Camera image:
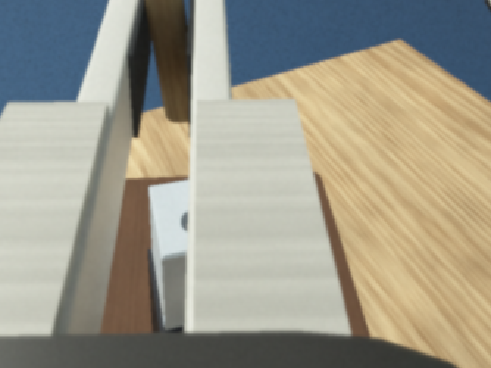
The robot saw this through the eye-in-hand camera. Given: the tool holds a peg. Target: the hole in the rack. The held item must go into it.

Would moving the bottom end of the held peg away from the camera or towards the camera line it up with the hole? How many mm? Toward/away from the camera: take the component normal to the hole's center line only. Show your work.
Tip at (182, 111), hole at (195, 221)
Gap along the axis ≈ 62.3 mm
Pushed straight in, it lands at (186, 269)
Its miss has a component of 47.9 px towards the camera
Scale that way ≈ 2.58 px/mm
Offset = 47.9 / 2.58 = 18.6 mm
Final answer: 18.6 mm away
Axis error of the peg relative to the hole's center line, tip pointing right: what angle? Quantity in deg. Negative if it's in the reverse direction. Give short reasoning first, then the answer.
Tip at (182, 111)
30 mm back along its center line: (167, 16)
If it were straight, that would be at (180, 17)
The difference has a component of 13.3 px left
At about 3.84 px/mm, that's 13.3 / 3.84 = 3.5 mm
Its upper end leans asin(3.5 / 30) = 7° that way, so its tip points right
Final answer: +7
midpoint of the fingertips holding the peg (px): (170, 16)
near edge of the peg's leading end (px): (182, 122)
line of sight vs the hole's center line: 42°
